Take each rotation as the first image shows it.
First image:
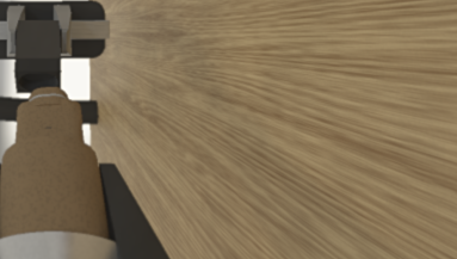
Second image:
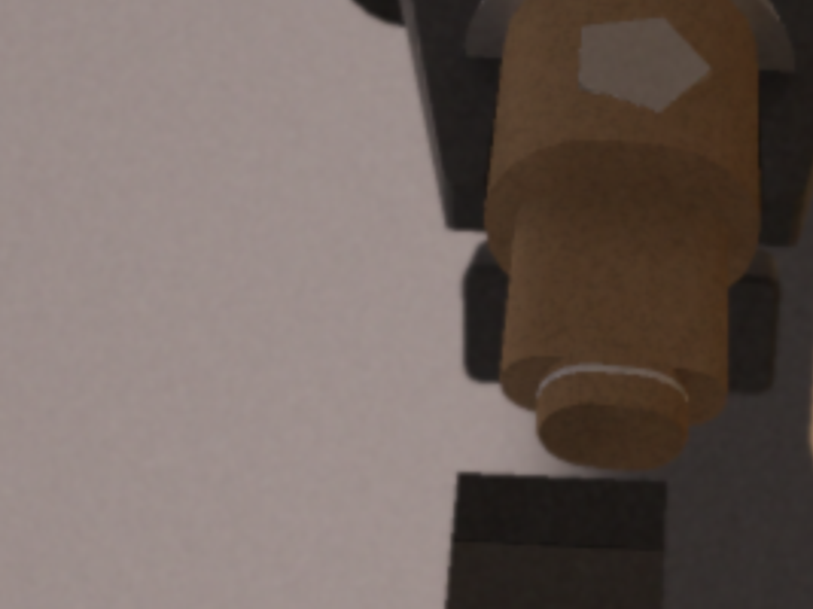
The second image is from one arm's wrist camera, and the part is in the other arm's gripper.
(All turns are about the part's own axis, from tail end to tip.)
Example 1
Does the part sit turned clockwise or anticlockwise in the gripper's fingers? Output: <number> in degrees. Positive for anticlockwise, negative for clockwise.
4
